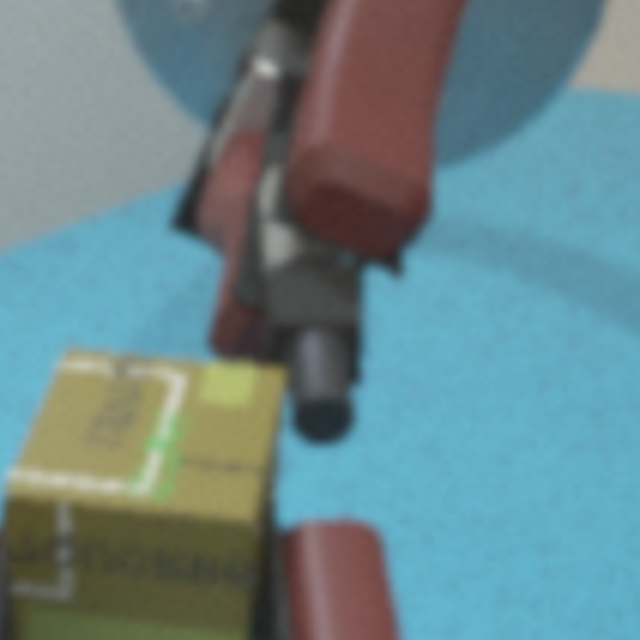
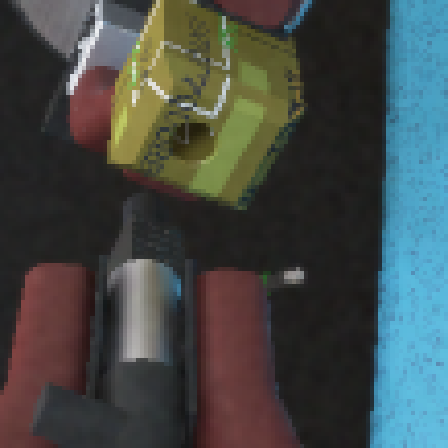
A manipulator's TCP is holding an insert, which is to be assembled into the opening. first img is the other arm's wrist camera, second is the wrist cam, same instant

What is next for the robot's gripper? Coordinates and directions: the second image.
Swing the insert's back end 9 deg farther from the camera, pivoting on its leading end. Move the insert 5.8 mm right and 9.6 mm closer to the camera. Then guide it straight in.
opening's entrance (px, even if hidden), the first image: x=183, y=426
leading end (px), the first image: x=322, y=422
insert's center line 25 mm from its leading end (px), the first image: x=307, y=257
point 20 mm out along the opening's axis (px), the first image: x=220, y=302
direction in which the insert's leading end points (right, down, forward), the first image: [-0.04, 0.61, -0.79]
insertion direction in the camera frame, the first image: [-0.19, 0.56, -0.81]
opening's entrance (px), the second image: x=192, y=144
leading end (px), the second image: x=144, y=210
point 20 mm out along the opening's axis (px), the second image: x=195, y=249
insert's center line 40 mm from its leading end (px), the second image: x=142, y=409
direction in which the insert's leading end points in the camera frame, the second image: [0.00, -0.44, 0.90]
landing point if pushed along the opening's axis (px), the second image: x=144, y=207
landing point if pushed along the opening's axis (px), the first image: x=322, y=426
